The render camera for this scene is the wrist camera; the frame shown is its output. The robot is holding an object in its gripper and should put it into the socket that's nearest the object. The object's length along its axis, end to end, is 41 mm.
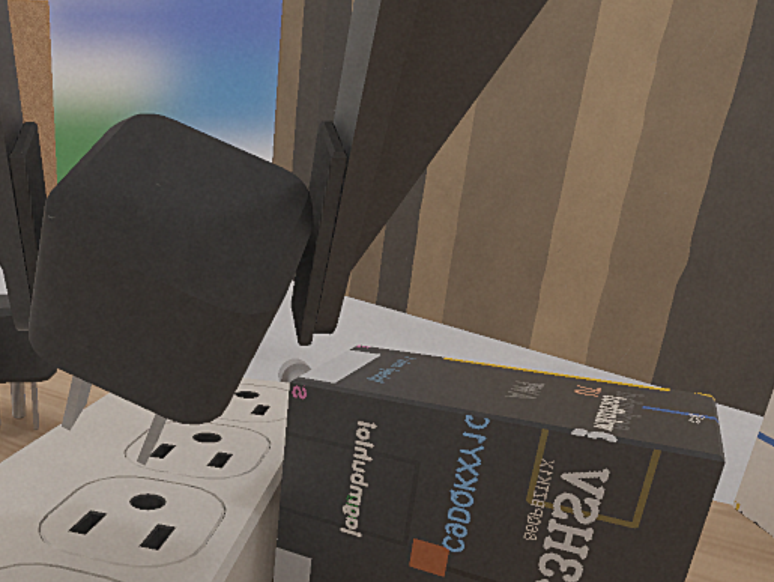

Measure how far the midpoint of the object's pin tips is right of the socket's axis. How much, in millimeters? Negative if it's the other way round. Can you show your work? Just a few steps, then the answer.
Lower end at (122, 411), socket at (134, 515)
Gap along the axis ≈ 19.1 mm
Pushed straight in, it lands at (124, 516)
Its miss has a component of 10.5 px left
Scale that way ≈ 5.84 px/mm
Offset = 10.5 / 5.84 = 1.8 mm
Answer: -1.8
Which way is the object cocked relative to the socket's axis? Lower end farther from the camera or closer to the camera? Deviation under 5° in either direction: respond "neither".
Farther
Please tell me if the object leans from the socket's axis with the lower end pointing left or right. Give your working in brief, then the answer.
Lower end at (122, 411)
30 mm back along its center line: (171, 265)
If it were straight, that would be at (120, 214)
The difference has a component of 48.2 px right
At about 7.38 px/mm, that's 48.2 / 7.38 = 6.5 mm
Its top leans asin(6.5 / 30) = 13° that way, so its lower end points left
Answer: Left
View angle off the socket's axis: 62°
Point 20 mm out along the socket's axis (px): (134, 405)
